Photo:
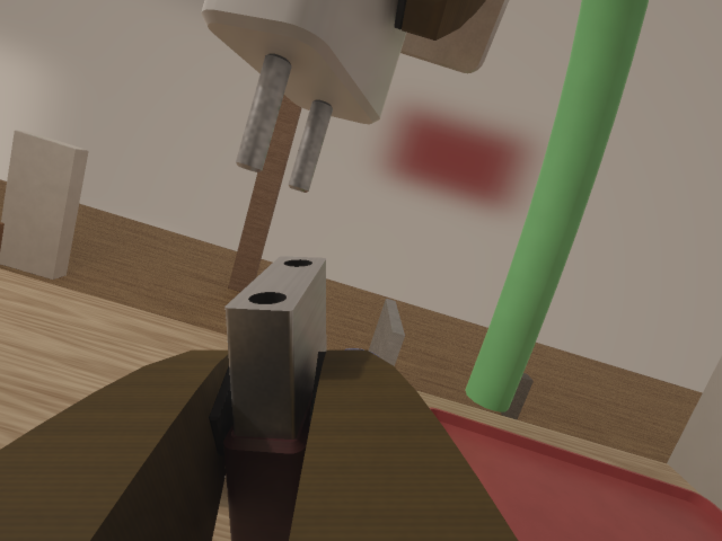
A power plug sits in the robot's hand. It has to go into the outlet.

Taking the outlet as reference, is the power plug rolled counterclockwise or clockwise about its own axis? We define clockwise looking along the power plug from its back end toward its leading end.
Clockwise

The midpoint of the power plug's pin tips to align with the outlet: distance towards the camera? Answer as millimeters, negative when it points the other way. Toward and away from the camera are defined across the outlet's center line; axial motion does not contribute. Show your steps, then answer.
Leading end at [275, 181], outlet at [284, 278]
Gap along the axis ≈ 14.0 mm
Pushed straight in, it lands at [278, 255]
Its miss has a component of 23.1 px farther from the camera
Scale that way ≈ 1.48 px/mm
Offset = 23.1 / 1.48 = 15.6 mm
Answer: 15.6

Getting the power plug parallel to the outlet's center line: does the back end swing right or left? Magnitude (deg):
Left, 18 degrees

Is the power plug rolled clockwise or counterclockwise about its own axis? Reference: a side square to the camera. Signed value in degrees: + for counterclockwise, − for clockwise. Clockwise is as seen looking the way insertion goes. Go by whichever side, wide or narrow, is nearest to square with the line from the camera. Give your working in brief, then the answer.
Across its leading end, its midline runs from [266, 178] to [285, 184]
Square to the camera, that would run from [264, 177] to [286, 184]
So it's rolled about 30° clockwise
Answer: -30

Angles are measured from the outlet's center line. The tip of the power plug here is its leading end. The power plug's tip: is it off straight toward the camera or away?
Toward, by 7°.

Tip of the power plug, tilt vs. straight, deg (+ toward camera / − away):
7°

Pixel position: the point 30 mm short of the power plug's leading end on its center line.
[322, 17]

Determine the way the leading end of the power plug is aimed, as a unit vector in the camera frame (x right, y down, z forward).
[-0.30, 0.95, 0.09]
